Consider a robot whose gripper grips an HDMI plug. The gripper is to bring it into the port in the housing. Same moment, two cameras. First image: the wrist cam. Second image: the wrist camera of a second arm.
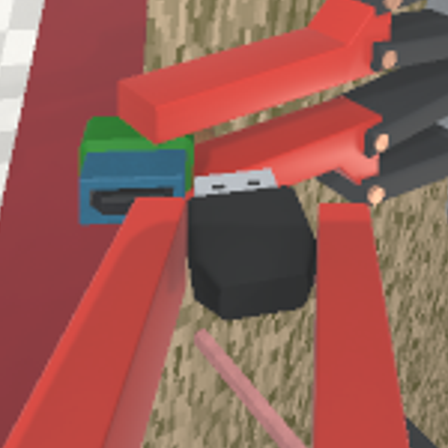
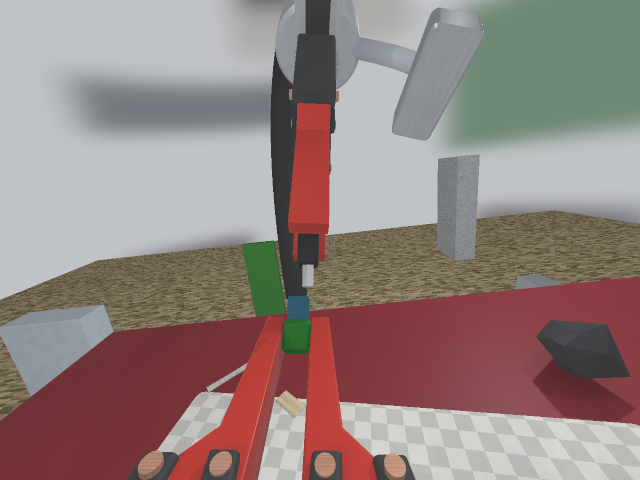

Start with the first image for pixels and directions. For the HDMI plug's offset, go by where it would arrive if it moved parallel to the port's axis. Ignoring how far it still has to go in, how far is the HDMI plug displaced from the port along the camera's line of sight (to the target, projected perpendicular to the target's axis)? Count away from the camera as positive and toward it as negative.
-4.8 mm

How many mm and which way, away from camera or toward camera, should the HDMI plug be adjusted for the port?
4.8 mm away from the camera.

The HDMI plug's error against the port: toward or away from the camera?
Toward

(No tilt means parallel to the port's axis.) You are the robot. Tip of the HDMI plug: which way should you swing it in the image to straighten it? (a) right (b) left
a

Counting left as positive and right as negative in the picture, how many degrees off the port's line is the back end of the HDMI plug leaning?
-5.8°

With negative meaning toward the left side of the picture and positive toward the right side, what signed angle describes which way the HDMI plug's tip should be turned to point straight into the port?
+5.8°

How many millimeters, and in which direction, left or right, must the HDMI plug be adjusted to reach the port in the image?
17.8 mm, left

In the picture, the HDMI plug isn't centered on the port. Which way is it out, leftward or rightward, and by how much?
Rightward, 17.8 mm

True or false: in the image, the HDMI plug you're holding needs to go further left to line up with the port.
True
